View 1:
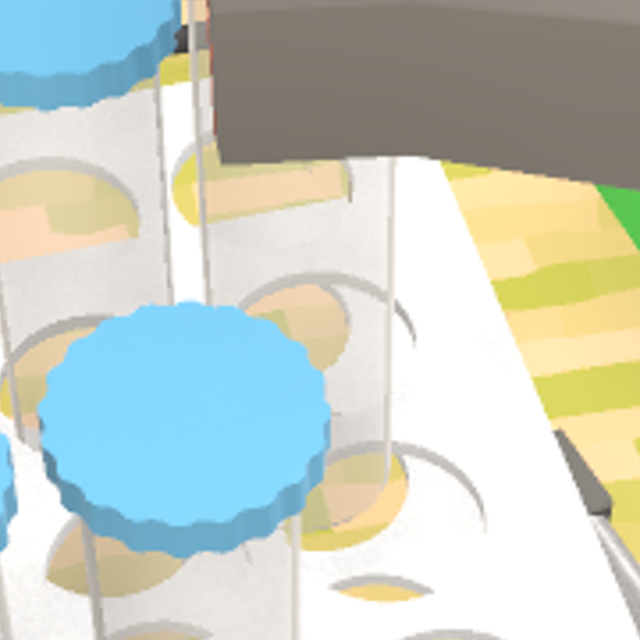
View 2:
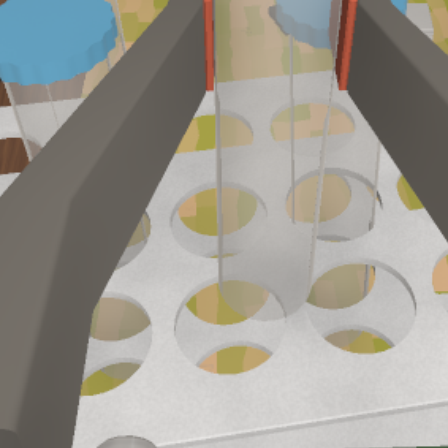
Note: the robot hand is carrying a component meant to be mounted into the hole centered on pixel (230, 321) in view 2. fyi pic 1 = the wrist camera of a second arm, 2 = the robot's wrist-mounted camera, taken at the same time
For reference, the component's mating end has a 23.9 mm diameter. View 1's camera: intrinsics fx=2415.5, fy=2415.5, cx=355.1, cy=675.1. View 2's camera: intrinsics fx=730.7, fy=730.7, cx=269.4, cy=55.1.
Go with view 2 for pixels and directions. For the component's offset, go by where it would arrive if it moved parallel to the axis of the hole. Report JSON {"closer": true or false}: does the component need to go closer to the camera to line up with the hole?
{"closer": true}
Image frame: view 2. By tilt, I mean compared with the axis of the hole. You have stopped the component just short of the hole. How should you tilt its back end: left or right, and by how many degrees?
Left, 3.4°
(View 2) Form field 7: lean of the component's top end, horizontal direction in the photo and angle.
Right, 3.4°
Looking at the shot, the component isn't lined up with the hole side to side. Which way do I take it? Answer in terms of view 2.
Left
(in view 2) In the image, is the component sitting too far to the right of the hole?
Yes
